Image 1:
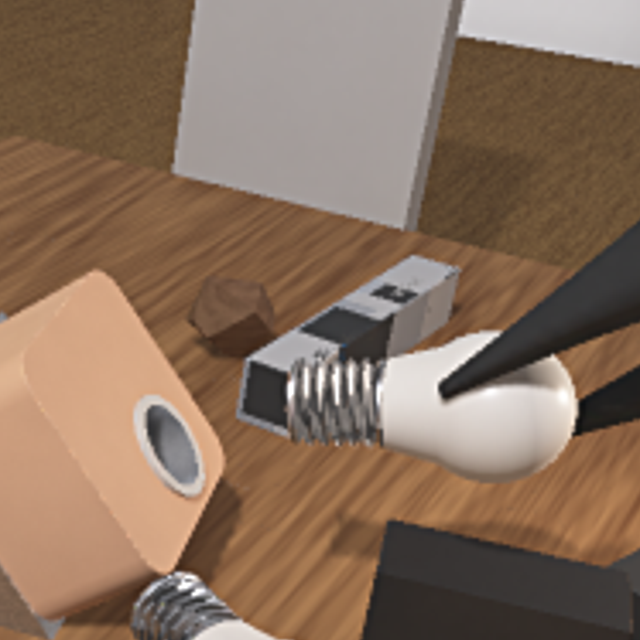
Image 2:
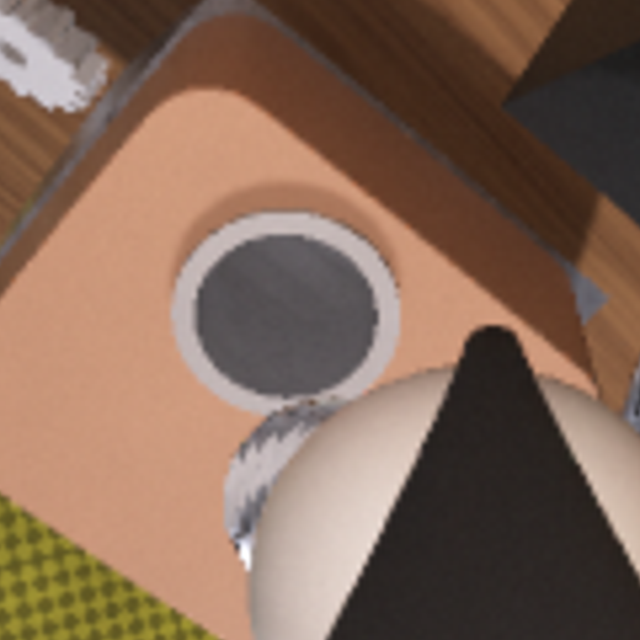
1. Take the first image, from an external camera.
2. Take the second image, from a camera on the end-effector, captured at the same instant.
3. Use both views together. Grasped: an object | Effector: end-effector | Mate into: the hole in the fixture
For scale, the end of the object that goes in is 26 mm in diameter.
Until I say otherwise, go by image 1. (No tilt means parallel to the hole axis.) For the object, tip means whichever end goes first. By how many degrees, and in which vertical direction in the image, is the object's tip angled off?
27° up

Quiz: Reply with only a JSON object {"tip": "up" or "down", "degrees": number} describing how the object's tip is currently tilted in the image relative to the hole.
{"tip": "up", "degrees": 27}

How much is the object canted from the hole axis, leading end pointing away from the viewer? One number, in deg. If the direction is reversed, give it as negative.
-10

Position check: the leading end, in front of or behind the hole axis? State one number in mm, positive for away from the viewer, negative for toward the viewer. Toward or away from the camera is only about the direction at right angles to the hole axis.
-6.3

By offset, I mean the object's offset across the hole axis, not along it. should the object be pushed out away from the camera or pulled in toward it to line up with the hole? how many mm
pushed out away from the camera, 6.3 mm
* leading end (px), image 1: [294, 401]
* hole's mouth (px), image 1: [172, 444]
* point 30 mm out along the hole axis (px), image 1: [255, 405]
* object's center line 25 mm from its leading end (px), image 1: [384, 404]
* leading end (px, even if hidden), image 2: [319, 497]
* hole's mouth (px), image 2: [285, 318]
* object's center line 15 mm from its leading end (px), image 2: [354, 518]
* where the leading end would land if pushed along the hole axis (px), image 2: [329, 338]
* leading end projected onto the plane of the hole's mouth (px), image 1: [169, 459]

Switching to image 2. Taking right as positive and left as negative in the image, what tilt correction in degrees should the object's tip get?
16°

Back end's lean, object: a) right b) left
a

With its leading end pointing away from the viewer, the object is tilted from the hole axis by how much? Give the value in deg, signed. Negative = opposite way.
25

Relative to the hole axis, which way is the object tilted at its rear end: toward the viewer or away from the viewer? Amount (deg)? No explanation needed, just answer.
25° toward
